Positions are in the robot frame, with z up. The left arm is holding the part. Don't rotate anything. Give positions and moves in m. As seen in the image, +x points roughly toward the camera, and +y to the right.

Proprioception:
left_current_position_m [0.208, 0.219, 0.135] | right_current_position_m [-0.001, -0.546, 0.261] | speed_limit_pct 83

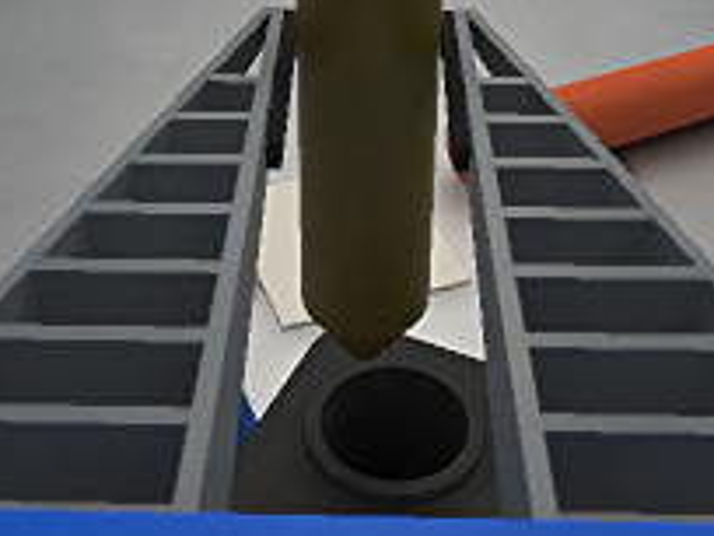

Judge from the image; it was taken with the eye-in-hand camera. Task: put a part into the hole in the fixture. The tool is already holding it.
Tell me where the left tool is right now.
[0.208, 0.219, 0.135]
